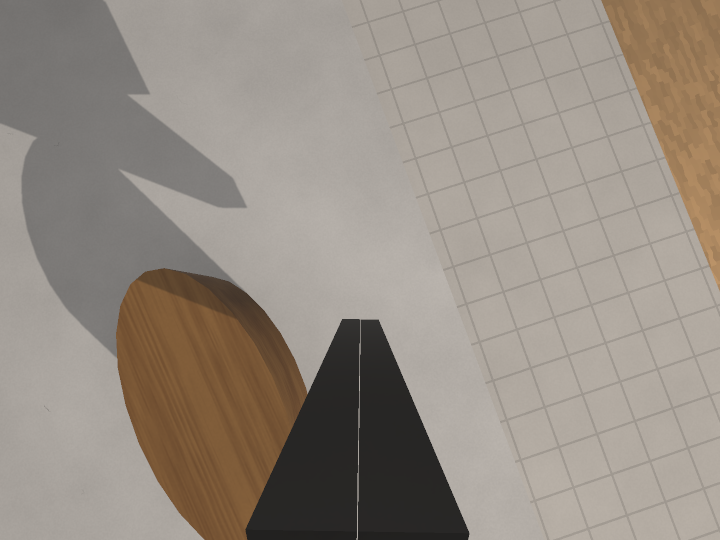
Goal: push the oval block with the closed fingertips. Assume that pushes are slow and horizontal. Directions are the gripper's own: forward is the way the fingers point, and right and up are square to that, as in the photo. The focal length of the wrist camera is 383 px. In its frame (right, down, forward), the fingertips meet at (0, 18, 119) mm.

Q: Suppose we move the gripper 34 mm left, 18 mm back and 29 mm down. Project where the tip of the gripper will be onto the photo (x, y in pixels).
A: (246, 438)

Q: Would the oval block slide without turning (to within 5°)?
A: No.

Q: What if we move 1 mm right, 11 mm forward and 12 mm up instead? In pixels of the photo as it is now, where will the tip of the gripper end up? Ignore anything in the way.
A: (363, 275)
